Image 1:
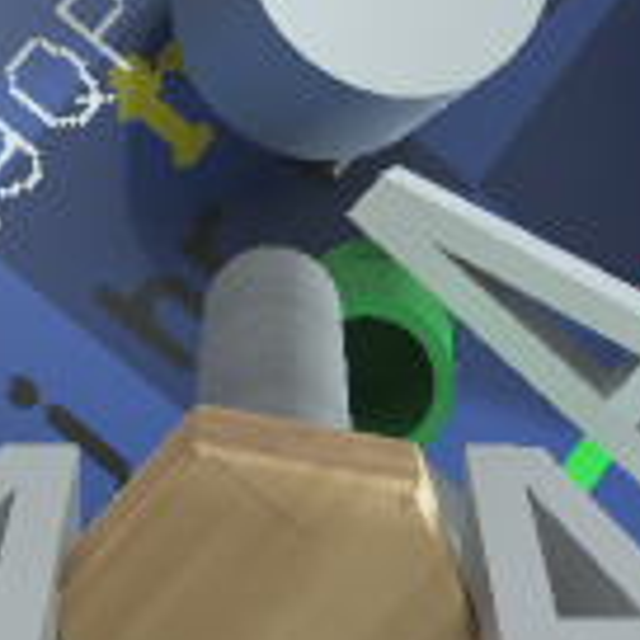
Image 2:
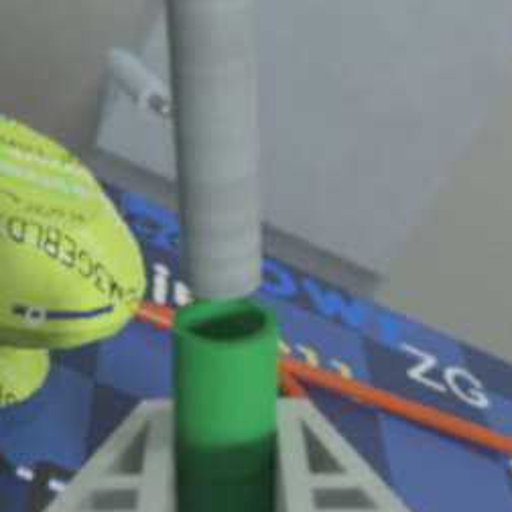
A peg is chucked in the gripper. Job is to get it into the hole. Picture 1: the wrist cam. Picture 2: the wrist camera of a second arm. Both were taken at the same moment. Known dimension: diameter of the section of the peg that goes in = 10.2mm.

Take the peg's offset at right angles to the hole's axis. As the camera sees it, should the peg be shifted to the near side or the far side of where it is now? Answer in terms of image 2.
the near side
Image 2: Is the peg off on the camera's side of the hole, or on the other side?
the other side
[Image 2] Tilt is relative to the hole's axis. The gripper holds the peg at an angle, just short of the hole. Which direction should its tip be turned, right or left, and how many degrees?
Left, 1.8 degrees
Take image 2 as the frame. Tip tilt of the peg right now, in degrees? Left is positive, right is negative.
-1.8°
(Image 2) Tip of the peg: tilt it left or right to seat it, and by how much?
Left by 1.8°
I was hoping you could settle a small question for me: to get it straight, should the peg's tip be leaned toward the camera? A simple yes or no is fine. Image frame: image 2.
Yes
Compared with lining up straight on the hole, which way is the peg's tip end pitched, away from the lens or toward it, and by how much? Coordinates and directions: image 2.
Away from the lens, 5.5°
